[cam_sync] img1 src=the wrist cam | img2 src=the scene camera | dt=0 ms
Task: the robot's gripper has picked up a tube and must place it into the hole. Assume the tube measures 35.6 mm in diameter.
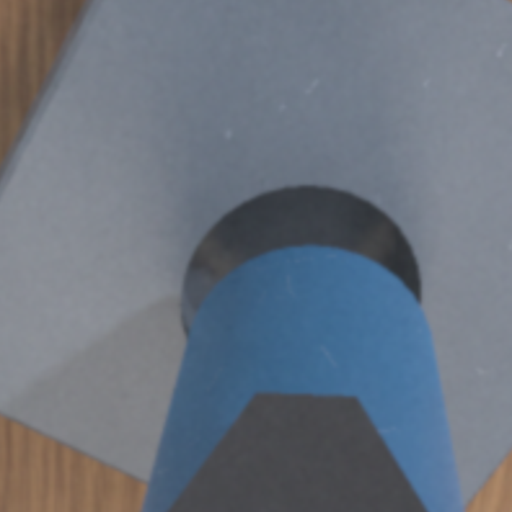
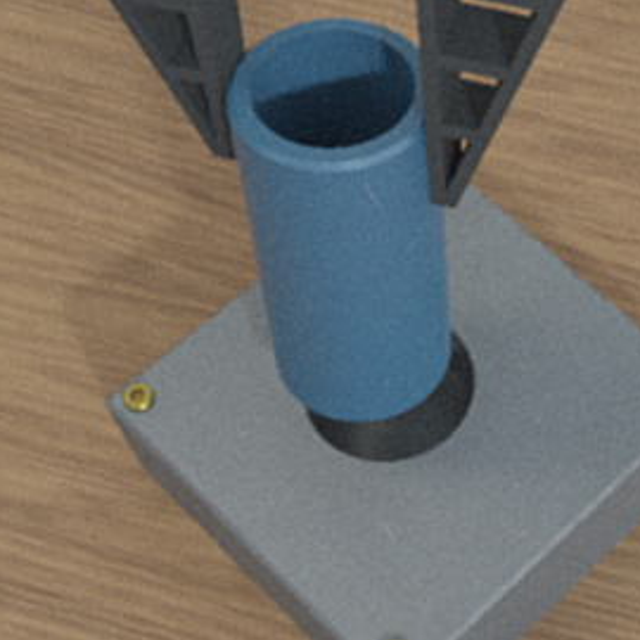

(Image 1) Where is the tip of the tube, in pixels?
(308, 364)

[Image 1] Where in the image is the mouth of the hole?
(301, 303)

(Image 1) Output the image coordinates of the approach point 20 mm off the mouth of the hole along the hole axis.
(317, 357)

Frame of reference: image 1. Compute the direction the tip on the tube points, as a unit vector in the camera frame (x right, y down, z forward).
[0.10, -0.47, 0.88]

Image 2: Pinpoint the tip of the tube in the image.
(363, 348)

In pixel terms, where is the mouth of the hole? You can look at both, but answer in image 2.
(388, 383)

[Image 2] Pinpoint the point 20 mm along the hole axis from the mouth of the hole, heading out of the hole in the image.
(378, 338)

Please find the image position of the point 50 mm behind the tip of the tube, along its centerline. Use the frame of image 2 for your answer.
(344, 187)

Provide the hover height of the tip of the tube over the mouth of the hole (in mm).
13.5 mm

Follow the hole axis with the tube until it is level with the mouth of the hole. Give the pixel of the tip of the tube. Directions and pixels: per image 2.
(371, 378)

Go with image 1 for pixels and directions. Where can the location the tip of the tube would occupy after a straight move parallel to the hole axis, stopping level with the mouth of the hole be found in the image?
(298, 327)

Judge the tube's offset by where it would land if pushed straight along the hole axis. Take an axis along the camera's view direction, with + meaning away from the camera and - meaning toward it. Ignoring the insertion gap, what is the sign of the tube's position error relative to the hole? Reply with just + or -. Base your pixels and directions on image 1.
+

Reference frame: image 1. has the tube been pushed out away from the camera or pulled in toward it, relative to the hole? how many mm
pushed out away from the camera, 3.7 mm

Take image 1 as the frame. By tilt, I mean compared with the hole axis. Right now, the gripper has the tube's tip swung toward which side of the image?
Right

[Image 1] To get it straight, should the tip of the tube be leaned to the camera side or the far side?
Lean it 3° to the camera side.

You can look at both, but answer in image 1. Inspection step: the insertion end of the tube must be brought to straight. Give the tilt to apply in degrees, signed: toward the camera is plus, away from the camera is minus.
3°
